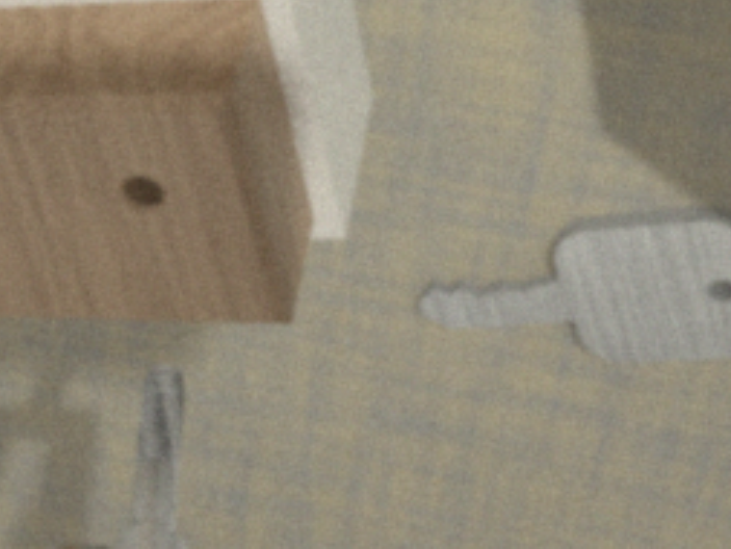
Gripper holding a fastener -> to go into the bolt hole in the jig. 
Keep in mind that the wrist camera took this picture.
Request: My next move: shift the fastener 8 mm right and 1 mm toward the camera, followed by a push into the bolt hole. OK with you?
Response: No. That move goes the wrong way. Swing the fastener's tail end 7.2 degrees left and 14.5 degrees away from the camera, pivoting on its leading end. Move the fastener 8 mm left and 1 mm toward the camera. Then guide it straight in.
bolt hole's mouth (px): (142, 195)
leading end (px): (164, 380)
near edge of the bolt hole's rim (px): (147, 181)
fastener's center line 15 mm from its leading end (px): (155, 496)
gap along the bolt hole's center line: 21 mm
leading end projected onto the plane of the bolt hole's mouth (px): (211, 222)
